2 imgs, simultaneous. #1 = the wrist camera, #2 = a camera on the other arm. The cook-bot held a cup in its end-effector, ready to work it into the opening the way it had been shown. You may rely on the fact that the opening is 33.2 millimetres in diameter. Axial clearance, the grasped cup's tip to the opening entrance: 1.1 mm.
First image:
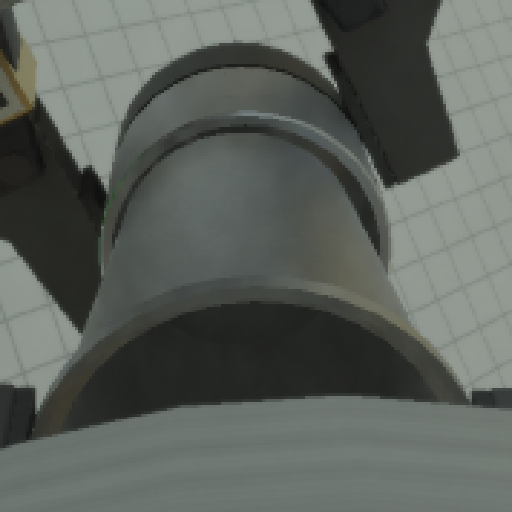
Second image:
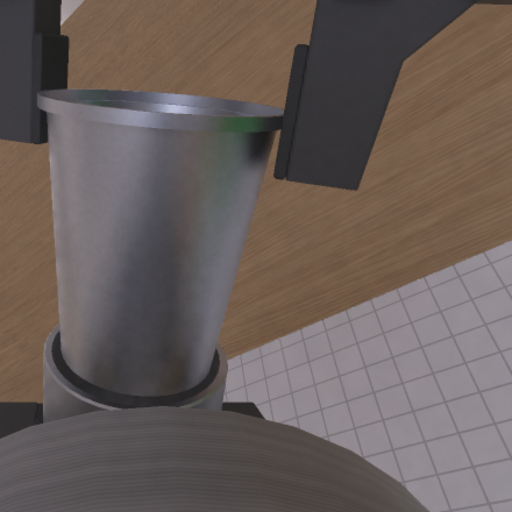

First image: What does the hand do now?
Tilt the cup's tail end 4.1 deg closer to the camera, pivoting on its tip. Move the cup 2 mm farther from the camera. Then guide it straight in.
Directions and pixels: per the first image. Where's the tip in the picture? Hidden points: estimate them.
(239, 242)
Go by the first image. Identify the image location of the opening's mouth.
(246, 254)
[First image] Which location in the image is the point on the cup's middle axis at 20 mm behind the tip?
(245, 329)
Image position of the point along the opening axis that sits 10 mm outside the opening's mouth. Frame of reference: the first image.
(249, 289)
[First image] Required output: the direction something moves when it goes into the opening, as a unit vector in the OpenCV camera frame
[-0.01, -0.21, 0.98]
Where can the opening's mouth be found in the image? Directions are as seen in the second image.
(134, 349)
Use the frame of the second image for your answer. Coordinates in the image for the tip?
(135, 350)
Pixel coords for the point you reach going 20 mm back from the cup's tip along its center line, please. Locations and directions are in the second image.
(145, 255)
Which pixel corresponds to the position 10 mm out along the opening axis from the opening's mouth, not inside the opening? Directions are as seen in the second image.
(138, 305)
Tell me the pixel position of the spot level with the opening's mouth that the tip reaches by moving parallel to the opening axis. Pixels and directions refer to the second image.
(135, 355)
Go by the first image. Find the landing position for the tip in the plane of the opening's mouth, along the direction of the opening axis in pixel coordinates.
(239, 239)
